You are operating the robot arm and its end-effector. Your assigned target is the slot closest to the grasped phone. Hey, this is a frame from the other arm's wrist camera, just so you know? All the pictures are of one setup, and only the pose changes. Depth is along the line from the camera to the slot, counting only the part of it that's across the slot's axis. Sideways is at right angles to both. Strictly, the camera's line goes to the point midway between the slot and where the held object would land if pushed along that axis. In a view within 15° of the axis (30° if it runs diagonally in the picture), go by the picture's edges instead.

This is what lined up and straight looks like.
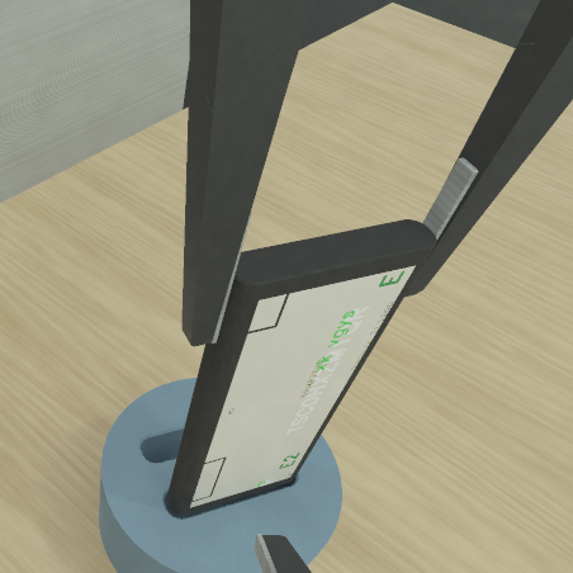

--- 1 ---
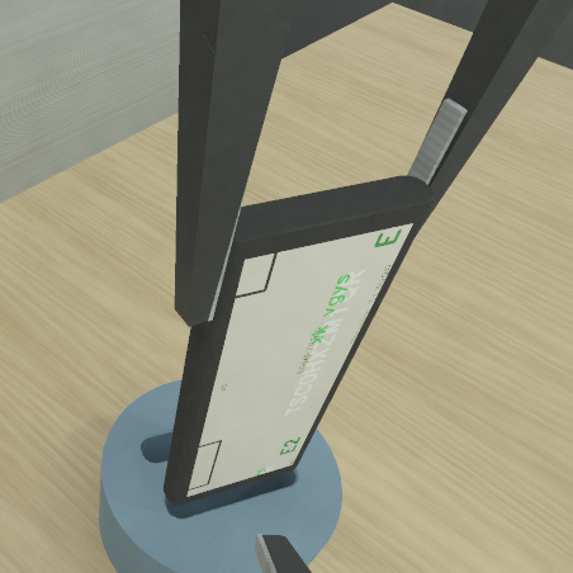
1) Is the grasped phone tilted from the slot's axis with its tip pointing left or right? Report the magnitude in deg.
2° right

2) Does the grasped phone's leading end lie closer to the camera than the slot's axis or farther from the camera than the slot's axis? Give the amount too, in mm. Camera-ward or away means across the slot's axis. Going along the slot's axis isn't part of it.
1.8 mm closer

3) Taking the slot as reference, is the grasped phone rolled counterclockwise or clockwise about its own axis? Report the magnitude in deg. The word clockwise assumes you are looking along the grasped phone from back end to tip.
0°

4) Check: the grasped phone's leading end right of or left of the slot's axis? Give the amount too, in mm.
1.8 mm left

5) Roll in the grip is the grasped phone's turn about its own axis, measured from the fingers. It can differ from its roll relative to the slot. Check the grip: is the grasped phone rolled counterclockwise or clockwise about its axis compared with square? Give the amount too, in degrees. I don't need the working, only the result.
9° clockwise

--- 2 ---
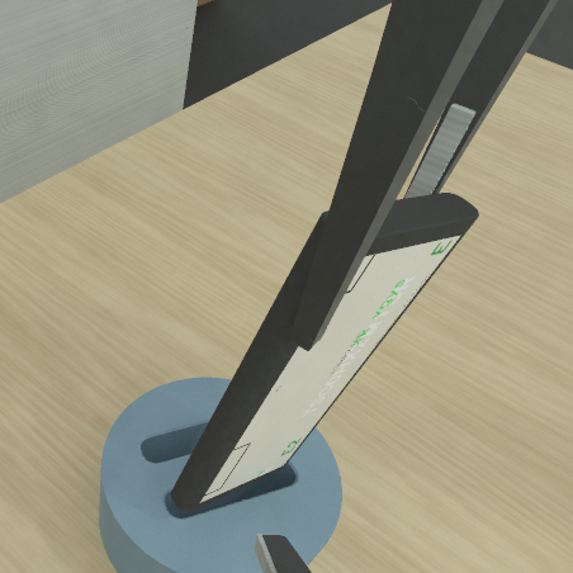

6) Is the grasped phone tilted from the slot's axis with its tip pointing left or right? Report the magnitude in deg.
7° left

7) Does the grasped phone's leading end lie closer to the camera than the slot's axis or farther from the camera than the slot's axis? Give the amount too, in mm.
1.8 mm closer

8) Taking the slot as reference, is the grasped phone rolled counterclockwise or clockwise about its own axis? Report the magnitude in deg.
12° counterclockwise

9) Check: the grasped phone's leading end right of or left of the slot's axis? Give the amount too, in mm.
1.9 mm left

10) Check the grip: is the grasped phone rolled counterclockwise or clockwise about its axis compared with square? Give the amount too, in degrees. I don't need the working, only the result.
20° clockwise

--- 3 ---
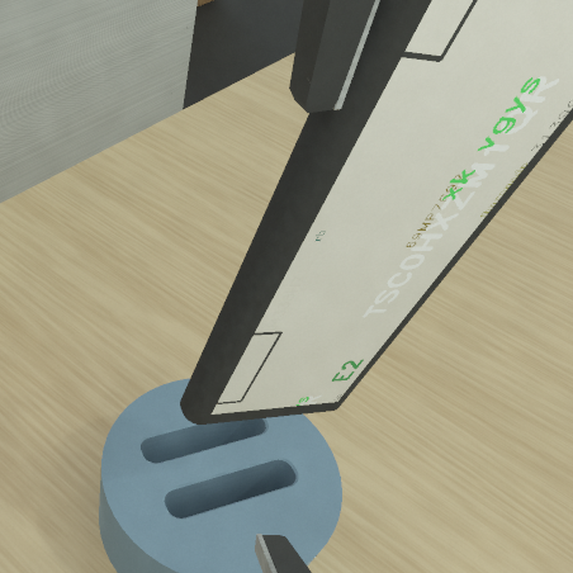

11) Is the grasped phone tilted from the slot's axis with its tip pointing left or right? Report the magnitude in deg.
7° left

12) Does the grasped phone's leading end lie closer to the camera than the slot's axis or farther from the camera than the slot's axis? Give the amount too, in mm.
5.1 mm closer

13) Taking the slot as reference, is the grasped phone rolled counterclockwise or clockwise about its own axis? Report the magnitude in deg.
4° clockwise

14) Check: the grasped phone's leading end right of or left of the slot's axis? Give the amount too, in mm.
1.6 mm left

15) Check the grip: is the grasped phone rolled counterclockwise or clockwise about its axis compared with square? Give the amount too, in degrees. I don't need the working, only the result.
4° clockwise

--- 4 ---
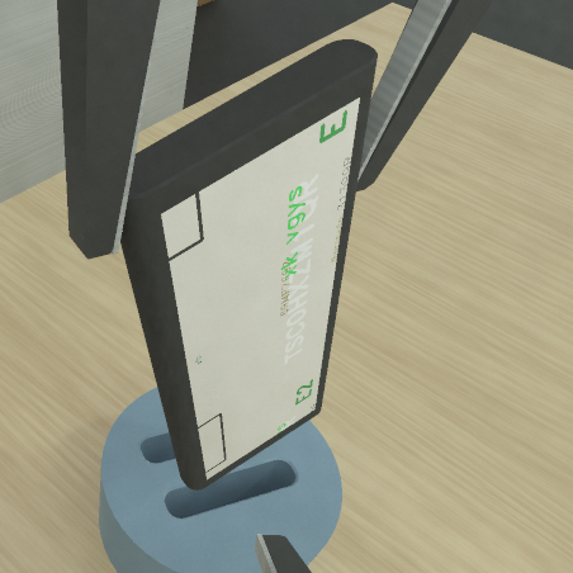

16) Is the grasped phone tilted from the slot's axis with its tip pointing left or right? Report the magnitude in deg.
12° right

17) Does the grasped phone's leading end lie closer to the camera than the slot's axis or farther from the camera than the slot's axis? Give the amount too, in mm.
3.4 mm closer

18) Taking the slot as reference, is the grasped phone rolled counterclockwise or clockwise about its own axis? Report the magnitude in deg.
11° counterclockwise

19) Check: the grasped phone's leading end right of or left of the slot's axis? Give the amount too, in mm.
0.3 mm left

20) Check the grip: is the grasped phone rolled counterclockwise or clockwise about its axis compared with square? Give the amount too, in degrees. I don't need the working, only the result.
1° clockwise
